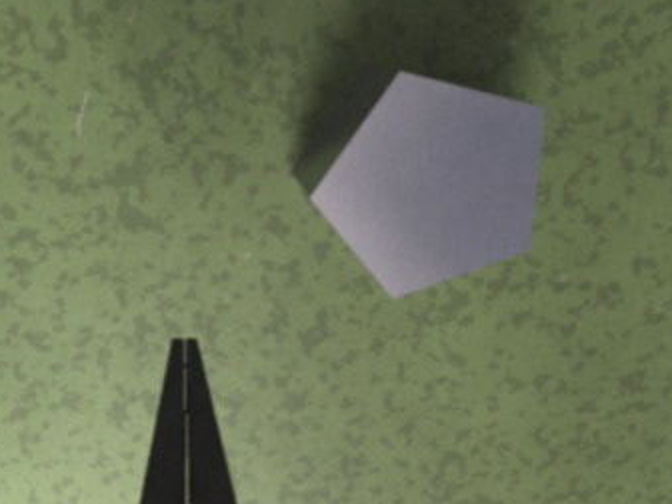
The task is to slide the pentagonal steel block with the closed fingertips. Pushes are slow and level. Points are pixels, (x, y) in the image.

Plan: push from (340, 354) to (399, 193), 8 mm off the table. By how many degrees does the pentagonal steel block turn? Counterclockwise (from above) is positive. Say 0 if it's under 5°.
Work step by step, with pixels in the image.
In the image, it goes mostly up.
The center of mass is at (413, 175). Projected to the push's height, it's at (408, 171).
The push's line passes through the center of mass.
Pushing up, through the center of mass, slides it with almost no turn.
Answer: 0
